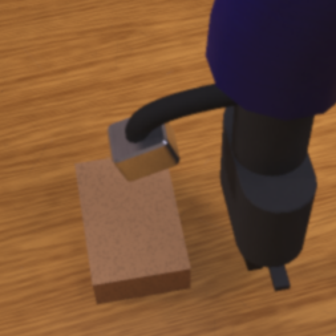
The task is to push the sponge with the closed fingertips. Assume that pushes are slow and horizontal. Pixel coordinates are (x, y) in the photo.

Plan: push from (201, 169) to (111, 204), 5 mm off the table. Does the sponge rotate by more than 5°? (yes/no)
yes
